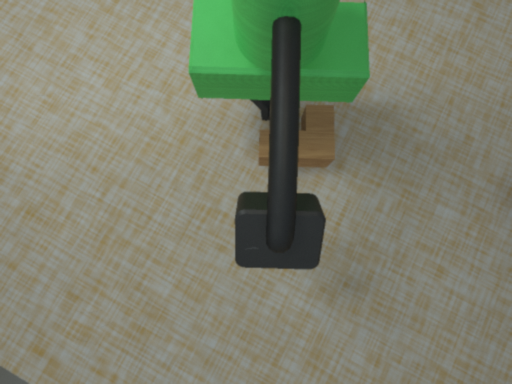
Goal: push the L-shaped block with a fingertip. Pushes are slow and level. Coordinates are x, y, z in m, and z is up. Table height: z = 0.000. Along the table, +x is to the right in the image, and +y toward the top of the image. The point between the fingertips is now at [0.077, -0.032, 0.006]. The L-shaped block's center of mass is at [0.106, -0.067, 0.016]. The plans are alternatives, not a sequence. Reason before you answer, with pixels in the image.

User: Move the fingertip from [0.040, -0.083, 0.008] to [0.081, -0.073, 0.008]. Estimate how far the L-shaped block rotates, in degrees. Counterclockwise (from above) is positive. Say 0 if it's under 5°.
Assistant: Center of mass: [300, 142]
Path: [233, 160] to [274, 151]
The line of the push goes through the center of mass.
That leaves almost no lever to turn it.
Answer: 0

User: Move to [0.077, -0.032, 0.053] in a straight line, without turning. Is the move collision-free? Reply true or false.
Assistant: Path of the gripper's tip: [270, 113] to [273, 90]
Height above the table: 0.006 m to 0.053 m
Nothing is in the way.
Answer: true

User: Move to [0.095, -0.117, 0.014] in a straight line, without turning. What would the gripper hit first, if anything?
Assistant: Path of the gripper's tip: [270, 113] to [289, 193]
Height above the table: 0.006 m to 0.014 m
After 0.021 m, a finger hits the L-shaped block at [265, 129].
Answer: The L-shaped block
